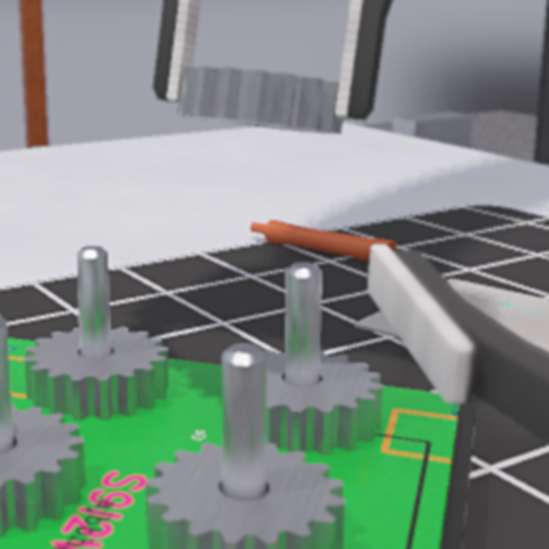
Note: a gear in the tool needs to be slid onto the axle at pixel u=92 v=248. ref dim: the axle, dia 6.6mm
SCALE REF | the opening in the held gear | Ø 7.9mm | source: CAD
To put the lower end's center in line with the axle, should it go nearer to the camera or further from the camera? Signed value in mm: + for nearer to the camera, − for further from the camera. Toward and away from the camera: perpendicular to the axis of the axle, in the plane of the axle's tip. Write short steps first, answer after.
Lower end at [258, 125], axle at [92, 248]
Gap along the axis ≈ 26.2 mm
Pushed straight on, it lands at [257, 261]
Its miss has a component of 15.5 px nearer to the camera
Scale that way ≈ 1.42 px/mm
Offset = 15.5 / 1.42 = 10.9 mm
So: -10.9

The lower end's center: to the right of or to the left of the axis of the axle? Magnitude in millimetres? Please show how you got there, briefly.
Lower end at [258, 125], axle at [92, 248]
Gap along the axis ≈ 26.2 mm
Pushed straight on, it lands at [257, 261]
Its miss has a component of 164.7 px to the right
Scale that way ≈ 5.06 px/mm
Offset = 164.7 / 5.06 = 32.5 mm
So: right, 32.5 mm

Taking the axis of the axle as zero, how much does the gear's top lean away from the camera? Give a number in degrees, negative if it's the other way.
10

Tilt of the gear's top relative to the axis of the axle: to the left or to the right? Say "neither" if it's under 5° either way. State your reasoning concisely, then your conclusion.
Lower end at [258, 125]
10 mm back along its center line: [265, 71]
If it were straight, that would be at [258, 70]
The difference has a component of 7.7 px to the right
At about 5.51 px/mm, that's 7.7 / 5.51 = 1.4 mm
Its top leans asin(1.4 / 10) = 8° that way, so its lower end points to the left
So: right

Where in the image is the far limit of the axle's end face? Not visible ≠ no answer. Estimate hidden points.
[92, 245]

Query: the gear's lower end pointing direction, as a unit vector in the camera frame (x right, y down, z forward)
[-0.12, 0.99, 0.08]

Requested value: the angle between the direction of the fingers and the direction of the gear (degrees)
0°

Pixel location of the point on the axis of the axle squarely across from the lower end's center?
[87, 120]
